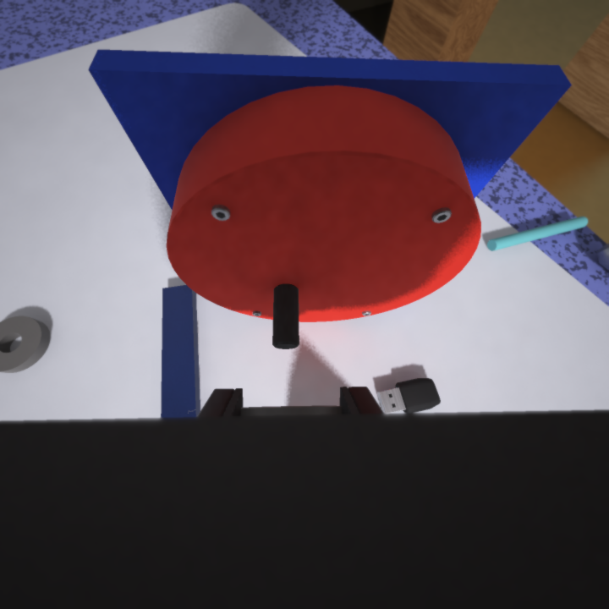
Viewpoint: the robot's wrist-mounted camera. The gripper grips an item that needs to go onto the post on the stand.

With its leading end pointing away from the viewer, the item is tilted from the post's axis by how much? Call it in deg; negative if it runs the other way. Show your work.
If it were straight, the item would be seen about 89° from end-on
It's seen about 89° from end-on
Its tail end leans 89 - 89 = 0°
Answer: 0

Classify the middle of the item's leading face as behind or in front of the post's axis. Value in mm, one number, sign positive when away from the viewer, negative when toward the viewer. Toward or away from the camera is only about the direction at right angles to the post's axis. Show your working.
Leading end at [291, 406], post at [285, 346]
Gap along the axis ≈ 23.9 mm
Pushed straight on, it lands at [291, 336]
Its miss has a component of 10.5 px toward the viewer
Scale that way ≈ 0.63 px/mm
Offset = 10.5 / 0.63 = 16.7 mm
Answer: -16.7
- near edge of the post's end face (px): [285, 344]
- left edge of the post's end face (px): [274, 346]
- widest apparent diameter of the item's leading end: 101 px
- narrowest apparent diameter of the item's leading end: 2 px
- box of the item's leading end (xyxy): [241, 405, 341, 407]
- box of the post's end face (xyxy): [274, 344, 297, 349]
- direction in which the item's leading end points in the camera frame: [-0.01, -0.93, 0.37]
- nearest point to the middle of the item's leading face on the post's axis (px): [285, 407]
